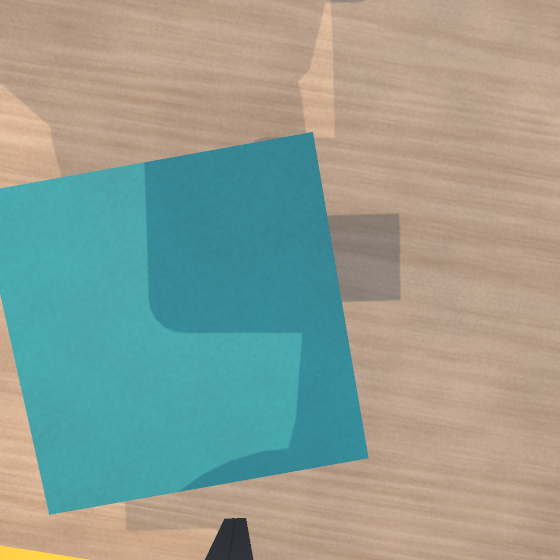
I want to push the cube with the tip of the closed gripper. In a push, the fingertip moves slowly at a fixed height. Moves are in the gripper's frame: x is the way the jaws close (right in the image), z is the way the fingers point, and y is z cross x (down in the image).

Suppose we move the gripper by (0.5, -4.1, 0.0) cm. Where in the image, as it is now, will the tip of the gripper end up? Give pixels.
(255, 342)

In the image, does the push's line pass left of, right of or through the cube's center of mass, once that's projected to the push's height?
Right of it

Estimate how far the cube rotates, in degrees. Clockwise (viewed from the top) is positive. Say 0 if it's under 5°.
-13
